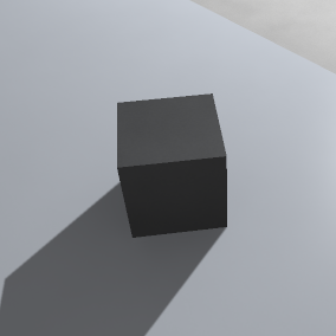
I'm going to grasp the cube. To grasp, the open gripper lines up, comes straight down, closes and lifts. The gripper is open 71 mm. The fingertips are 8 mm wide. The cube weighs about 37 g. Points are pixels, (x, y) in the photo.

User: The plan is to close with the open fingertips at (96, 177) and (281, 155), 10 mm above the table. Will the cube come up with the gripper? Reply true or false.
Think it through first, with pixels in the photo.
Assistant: Way in: clear.
The fingers overlap it by 25 mm from their tips.
Width at the pads: 33 mm
Once gripped, the pads press on it head-on.
Weight: about 37 g
Center of mass: (172, 165), 6 mm horizontally from the middle of where it's gripped
The pads can hold that.
Answer: true
